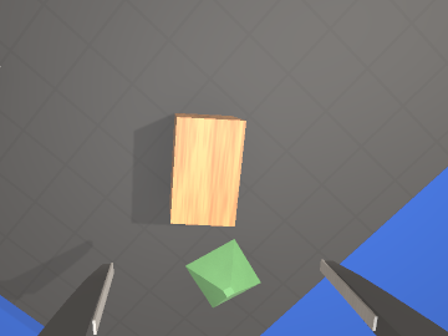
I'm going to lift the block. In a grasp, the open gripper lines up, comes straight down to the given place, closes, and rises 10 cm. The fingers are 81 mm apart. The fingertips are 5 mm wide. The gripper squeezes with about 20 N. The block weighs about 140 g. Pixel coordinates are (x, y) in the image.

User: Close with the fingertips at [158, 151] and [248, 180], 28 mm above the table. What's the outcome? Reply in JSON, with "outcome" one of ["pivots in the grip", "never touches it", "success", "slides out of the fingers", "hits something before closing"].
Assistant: {"outcome": "success"}
